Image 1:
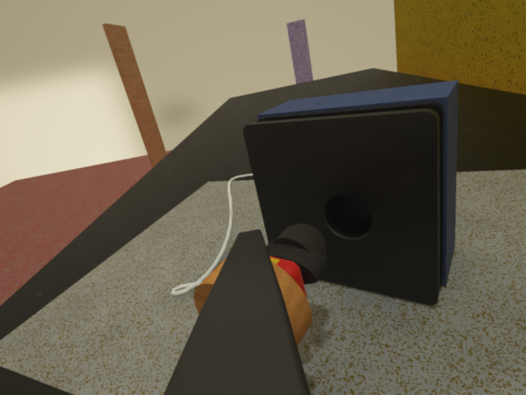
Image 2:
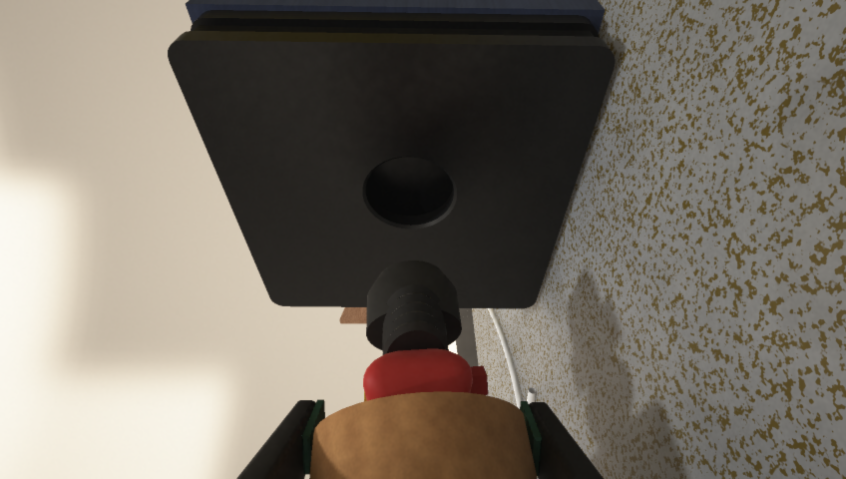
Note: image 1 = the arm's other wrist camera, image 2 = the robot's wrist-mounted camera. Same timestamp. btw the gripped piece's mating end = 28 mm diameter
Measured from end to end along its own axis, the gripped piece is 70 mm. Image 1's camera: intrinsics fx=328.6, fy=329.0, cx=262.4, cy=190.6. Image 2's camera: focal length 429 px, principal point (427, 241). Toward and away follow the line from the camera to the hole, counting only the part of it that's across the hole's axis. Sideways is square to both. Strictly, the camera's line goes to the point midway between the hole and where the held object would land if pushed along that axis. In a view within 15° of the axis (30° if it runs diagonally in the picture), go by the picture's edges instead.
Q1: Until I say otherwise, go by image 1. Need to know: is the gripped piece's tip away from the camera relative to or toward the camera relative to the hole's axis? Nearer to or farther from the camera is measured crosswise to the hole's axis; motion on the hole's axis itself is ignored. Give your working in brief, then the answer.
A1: Image 1: tip at (309, 238), hole at (346, 217)
Image 2: tip at (411, 281), hole at (409, 195)
Let g be the gap along the axis, d the offset away from image 1's camera, and s the offset to the right in image 1
s ≈ -9.6 mm
In image 1 it looks 22.9 mm out along the axis: 0.6 g + 0.8 d + 0.03 s = 22.9
In image 2 it looks 1.7 mm across the axis (right is positive): 0.82 d + 0.58 s = 1.7
Solving: g = 26.8 mm, d = 8.9 mm
Final answer: Away

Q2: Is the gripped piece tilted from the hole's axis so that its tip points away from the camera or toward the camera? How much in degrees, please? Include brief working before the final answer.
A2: Tip at (309, 238)
30 mm back along its center line: (282, 271)
If it were straight, that would be at (283, 268)
The difference has a component of 3.4 px away from the camera
At about 1.23 px/mm, that's 3.4 / 1.23 = 2.8 mm
Its back end leans asin(2.8 / 30) = 5° that way, so its tip points toward the camera
Final answer: Toward, 5°

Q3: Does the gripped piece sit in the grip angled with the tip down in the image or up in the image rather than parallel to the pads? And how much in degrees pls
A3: Up, 5°
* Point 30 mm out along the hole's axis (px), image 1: (327, 243)
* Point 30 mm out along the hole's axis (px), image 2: (406, 261)
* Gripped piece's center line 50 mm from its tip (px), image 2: (421, 447)
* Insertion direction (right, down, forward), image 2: [0.00, -0.72, 0.69]
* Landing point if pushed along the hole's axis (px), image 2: (413, 223)
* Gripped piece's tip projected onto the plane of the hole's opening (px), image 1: (327, 217)
